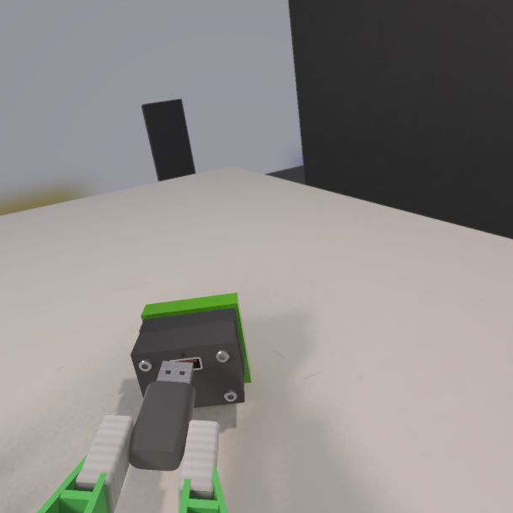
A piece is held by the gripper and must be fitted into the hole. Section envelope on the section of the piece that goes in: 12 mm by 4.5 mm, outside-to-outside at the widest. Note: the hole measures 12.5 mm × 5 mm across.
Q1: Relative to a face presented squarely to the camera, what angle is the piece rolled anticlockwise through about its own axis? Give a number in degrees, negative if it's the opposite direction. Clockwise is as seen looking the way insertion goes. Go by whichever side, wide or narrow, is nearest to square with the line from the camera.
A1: 12
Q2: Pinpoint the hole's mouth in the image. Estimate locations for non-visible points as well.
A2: (185, 364)
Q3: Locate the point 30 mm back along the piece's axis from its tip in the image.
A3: (159, 439)
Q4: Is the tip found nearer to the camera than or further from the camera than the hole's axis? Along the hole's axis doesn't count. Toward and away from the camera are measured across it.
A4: Nearer
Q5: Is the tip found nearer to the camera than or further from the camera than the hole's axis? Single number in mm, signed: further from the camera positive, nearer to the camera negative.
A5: -7.1
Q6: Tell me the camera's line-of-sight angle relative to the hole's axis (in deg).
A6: 42°
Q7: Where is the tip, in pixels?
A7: (178, 366)
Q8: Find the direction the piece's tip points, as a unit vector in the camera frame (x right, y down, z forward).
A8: [0.04, -0.31, 0.95]
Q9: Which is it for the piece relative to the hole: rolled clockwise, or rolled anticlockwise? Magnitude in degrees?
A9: Clockwise, 11°
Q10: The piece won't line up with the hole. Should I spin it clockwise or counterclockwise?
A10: Spin it 11° counterclockwise.
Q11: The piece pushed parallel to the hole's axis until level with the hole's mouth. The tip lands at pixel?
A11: (181, 349)
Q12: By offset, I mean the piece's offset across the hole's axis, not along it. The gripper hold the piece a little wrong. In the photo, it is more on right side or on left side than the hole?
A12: Left side
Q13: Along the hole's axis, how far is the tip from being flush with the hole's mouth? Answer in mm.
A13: 9.1 mm
